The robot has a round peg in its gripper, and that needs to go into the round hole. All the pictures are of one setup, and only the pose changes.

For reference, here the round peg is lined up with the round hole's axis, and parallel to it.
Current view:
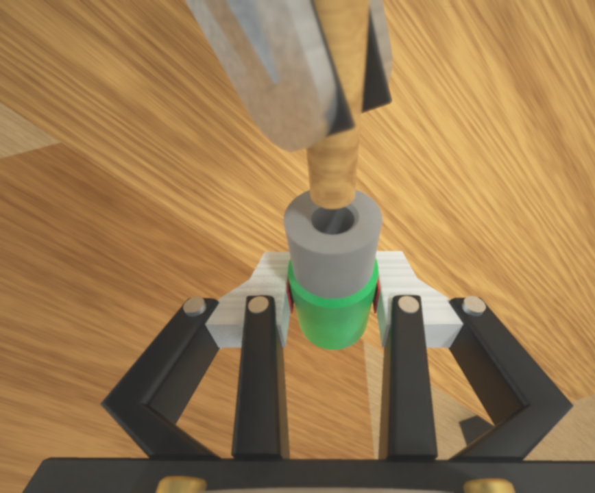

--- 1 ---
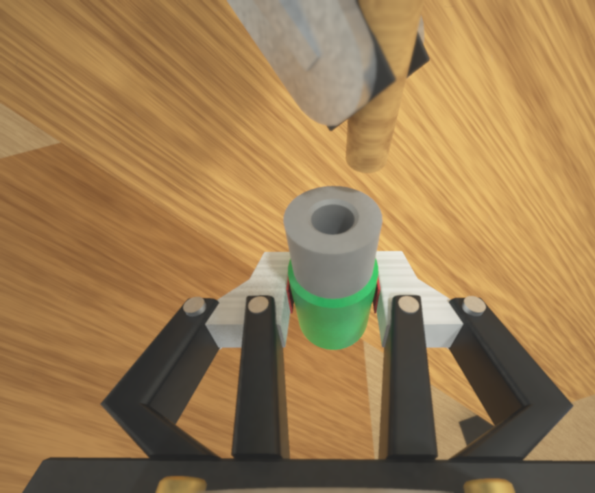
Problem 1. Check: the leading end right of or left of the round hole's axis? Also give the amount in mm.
Right, 6.2 mm
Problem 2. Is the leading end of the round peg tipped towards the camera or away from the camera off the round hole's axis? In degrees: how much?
Away, 11 degrees
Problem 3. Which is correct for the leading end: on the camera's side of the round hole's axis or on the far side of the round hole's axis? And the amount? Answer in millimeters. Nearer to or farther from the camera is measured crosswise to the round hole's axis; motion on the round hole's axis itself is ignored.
Far side, 9.6 mm
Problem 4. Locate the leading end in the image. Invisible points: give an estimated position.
(365, 160)
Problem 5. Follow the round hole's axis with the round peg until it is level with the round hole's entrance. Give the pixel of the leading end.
(363, 188)

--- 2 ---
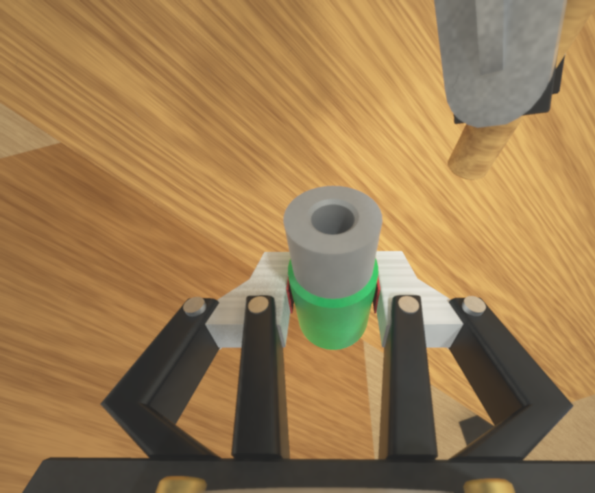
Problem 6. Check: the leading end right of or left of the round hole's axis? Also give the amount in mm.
Right, 24.9 mm
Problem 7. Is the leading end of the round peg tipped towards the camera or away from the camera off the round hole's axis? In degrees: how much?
Away, 2 degrees
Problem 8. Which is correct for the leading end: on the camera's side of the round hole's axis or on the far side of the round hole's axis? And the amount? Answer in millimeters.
Far side, 20.4 mm
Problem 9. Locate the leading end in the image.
(465, 169)
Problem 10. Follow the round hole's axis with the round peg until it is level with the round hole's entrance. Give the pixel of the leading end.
(460, 180)

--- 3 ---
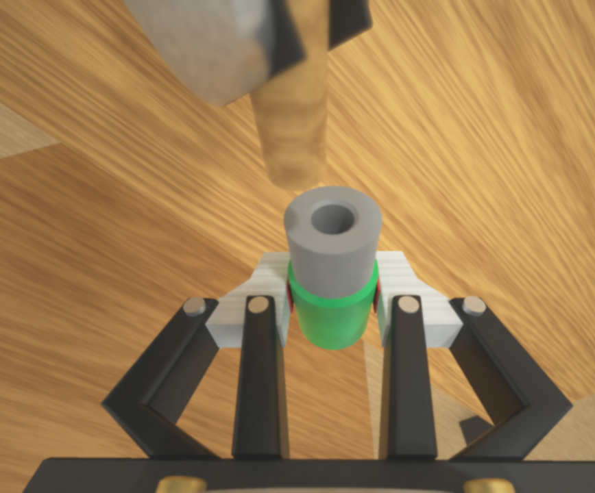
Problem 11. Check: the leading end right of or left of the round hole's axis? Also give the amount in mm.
Left, 5.7 mm
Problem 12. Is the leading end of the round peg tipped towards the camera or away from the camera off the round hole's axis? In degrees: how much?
Away, 6 degrees
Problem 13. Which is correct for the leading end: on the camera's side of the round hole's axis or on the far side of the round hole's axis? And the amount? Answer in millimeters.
Camera's side, 6.9 mm
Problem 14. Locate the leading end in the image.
(296, 173)
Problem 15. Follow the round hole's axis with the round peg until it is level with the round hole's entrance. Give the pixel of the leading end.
(305, 242)

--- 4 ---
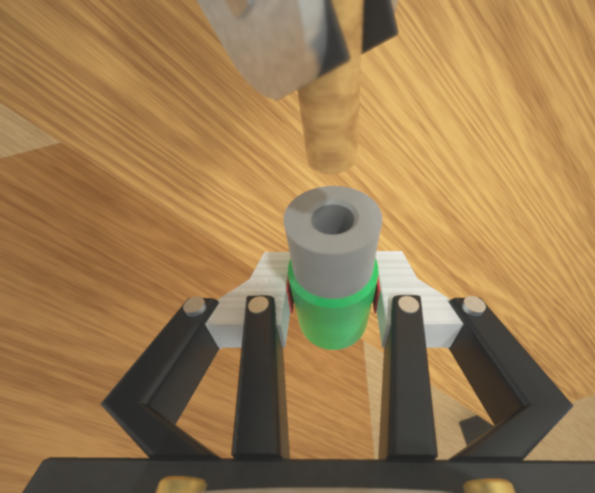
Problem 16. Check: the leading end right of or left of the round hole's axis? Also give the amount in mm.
0.0 mm
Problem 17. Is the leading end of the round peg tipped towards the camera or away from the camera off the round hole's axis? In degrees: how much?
Away, 3 degrees
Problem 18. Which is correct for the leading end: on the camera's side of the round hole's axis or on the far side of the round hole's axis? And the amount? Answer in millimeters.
Far side, 0.1 mm
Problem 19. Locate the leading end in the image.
(332, 160)
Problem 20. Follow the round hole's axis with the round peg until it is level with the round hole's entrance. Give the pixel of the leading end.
(332, 215)

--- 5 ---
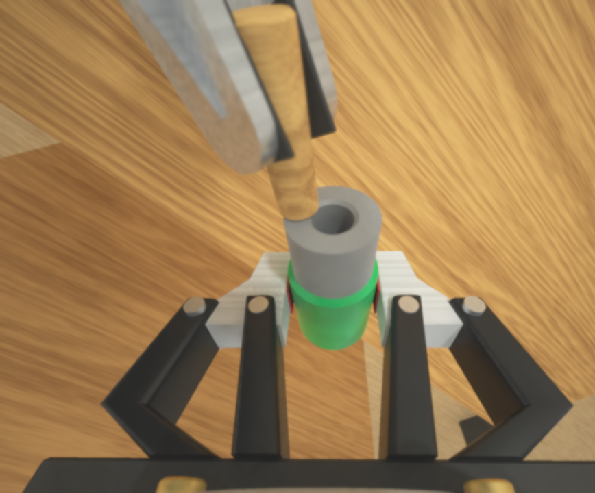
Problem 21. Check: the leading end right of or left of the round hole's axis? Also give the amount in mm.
Left, 6.9 mm
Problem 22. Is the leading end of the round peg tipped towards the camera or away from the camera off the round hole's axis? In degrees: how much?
Away, 1 degree
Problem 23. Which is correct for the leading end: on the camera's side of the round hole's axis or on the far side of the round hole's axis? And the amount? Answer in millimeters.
Far side, 2.8 mm
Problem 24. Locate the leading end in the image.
(299, 207)
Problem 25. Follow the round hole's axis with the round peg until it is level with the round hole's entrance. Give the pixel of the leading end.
(299, 209)

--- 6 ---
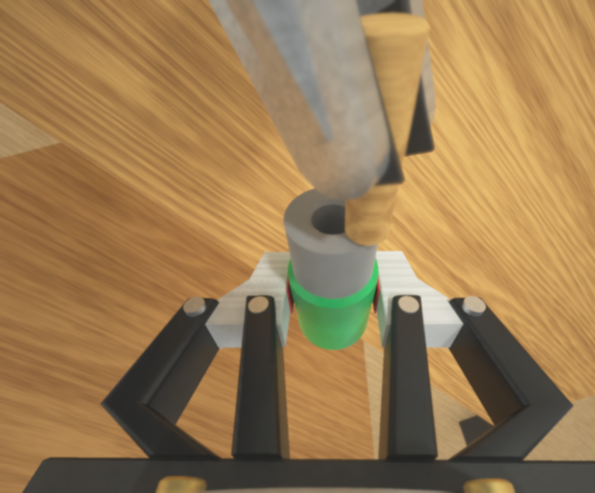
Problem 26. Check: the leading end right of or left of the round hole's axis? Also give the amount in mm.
Right, 7.0 mm
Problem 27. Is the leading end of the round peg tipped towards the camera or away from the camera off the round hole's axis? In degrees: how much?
0 degrees
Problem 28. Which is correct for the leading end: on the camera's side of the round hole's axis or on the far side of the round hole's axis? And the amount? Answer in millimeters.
Camera's side, 4.0 mm
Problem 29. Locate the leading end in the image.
(366, 230)
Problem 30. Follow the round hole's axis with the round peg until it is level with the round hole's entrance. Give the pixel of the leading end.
(366, 231)

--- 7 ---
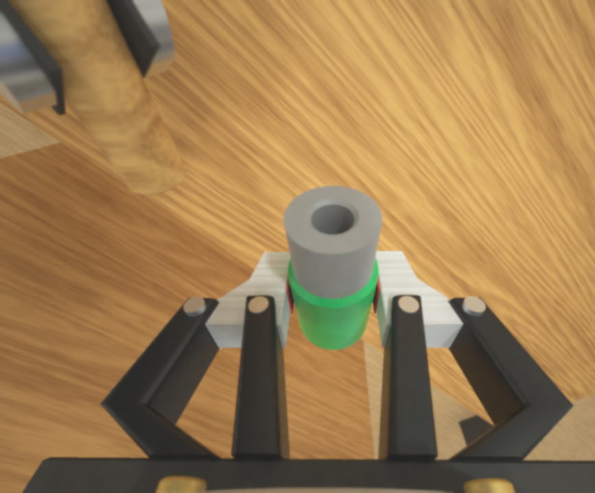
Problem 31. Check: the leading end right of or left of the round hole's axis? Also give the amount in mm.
Left, 27.5 mm
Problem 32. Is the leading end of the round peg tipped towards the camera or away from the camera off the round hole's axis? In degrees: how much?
0 degrees
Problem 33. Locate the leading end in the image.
(159, 179)
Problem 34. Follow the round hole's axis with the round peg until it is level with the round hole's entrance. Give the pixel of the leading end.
(193, 236)
